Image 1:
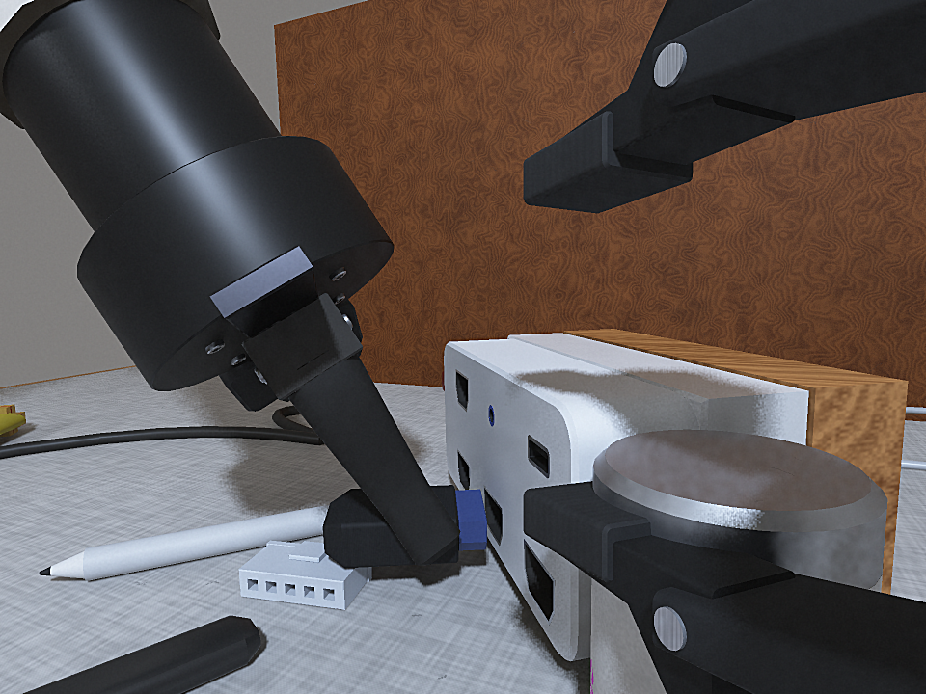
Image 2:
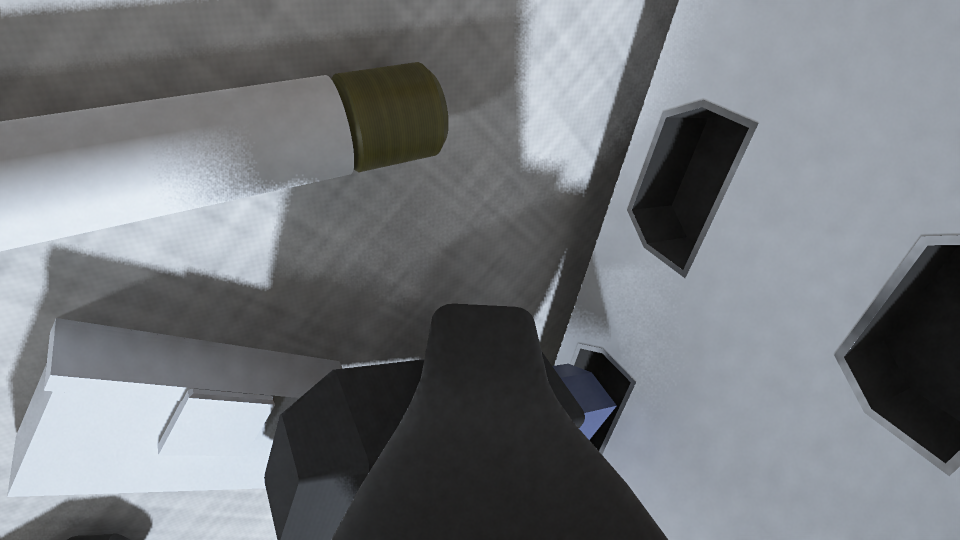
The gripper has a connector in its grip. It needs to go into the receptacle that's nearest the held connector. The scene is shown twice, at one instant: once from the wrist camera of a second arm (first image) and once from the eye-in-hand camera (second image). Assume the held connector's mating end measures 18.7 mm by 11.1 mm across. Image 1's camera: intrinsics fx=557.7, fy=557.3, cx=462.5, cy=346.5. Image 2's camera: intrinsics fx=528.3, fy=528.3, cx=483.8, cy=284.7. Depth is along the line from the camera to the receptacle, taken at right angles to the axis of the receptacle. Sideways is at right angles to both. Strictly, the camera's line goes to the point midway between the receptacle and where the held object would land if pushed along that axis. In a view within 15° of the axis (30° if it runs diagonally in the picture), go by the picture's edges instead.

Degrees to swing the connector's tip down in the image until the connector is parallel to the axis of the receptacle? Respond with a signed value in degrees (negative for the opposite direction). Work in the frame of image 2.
-5

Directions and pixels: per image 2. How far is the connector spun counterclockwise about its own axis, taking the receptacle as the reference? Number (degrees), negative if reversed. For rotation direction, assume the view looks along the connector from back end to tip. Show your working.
Across its tip, its midline runs from (552, 388) to (588, 441)
Matched to the receptacle, that would run from (550, 391) to (590, 439)
So it's rolled about 7° clockwise
Final answer: -7

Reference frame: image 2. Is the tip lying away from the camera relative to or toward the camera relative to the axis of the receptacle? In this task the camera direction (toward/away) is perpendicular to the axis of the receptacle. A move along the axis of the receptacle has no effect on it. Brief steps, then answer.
Image 2: tip at (569, 414), receptacle at (590, 399)
Image 1: tip at (483, 520), receptacle at (492, 516)
Let g be the gap along the axis, d the offset away from image 2's camera, and s the offset downward in image 2
s ≈ 1.2 mm
In image 2 it looks 4.0 mm out along the axis: 0.8 g + 0.61 d - 0.01 s = 4.0
In image 1 it looks 2.9 mm out along the axis: 0.97 g - 0.13 d - 0.21 s = 2.9
Solving: g = 3.5 mm, d = 2.0 mm
Final answer: away

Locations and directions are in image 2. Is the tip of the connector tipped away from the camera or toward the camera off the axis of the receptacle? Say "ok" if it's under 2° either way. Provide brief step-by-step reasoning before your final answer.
If it were straight, the connector would be seen about 55° from end-on
It's seen about 47° from end-on
Its back end leans 55 - 47 = 8° toward the camera, so its tip points away from the camera
Final answer: away

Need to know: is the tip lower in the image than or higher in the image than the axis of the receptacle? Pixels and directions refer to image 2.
lower

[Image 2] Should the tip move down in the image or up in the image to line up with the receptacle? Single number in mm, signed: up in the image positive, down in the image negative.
1.2
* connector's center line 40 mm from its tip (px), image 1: (351, 526)
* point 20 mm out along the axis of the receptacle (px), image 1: (429, 523)
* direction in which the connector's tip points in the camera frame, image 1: [1.00, -0.02, 0.06]
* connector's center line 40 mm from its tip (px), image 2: (338, 466)
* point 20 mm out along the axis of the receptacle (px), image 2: (489, 433)
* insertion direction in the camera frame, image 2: [0.86, -0.15, 0.49]
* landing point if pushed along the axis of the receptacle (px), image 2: (585, 408)
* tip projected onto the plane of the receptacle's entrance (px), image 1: (495, 519)

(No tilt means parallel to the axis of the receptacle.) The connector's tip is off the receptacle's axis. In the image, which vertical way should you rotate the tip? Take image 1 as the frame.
Up

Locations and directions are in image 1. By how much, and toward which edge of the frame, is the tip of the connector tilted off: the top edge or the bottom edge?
4° toward the bottom edge
